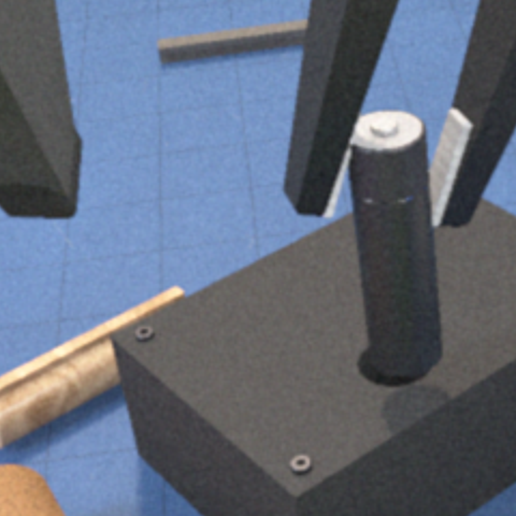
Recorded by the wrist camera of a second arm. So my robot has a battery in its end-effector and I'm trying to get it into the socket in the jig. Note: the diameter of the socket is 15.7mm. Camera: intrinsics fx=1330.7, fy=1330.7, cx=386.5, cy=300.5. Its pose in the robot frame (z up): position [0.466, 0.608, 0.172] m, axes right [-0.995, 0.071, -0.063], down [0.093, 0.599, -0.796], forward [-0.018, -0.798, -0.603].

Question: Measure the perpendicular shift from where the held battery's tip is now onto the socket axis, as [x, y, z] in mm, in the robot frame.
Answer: [2.0, -8.6, 0.0]
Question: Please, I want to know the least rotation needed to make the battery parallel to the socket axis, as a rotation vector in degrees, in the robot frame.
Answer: [0, -1, 0]
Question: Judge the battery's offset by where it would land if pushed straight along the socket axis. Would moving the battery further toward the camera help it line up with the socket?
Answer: No
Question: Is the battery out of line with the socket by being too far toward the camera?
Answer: Yes
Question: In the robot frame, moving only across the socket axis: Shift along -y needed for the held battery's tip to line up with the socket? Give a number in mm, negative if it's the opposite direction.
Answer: 8.6
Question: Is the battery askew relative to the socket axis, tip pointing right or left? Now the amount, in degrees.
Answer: right, 1°
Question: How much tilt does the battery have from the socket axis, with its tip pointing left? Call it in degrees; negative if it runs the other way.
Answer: -1
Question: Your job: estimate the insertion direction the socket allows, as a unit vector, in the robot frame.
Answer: [0.00, 0.00, -1.00]
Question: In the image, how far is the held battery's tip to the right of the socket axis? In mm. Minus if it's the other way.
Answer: 2.3
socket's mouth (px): (395, 361)
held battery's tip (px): (406, 354)
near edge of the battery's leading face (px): (408, 377)
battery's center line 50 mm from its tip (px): (384, 129)
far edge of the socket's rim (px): (393, 337)
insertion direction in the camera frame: [0.06, 0.80, 0.60]
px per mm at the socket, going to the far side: 3.1
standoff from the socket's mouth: 8.8 mm
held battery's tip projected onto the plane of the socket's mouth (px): (408, 388)
